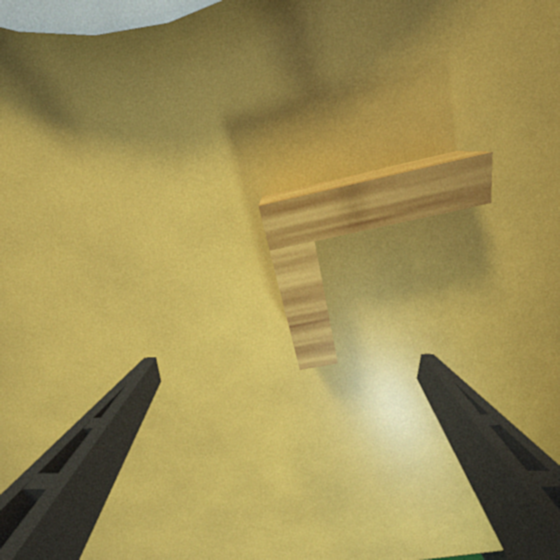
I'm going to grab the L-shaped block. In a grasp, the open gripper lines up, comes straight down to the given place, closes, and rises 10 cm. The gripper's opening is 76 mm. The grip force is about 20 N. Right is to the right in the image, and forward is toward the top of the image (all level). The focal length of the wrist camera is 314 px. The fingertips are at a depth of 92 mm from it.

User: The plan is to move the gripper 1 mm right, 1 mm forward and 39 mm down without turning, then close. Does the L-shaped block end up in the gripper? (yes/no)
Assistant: yes

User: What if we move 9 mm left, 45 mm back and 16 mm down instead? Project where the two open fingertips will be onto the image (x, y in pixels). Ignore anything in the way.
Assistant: [167, 435] and [359, 434]
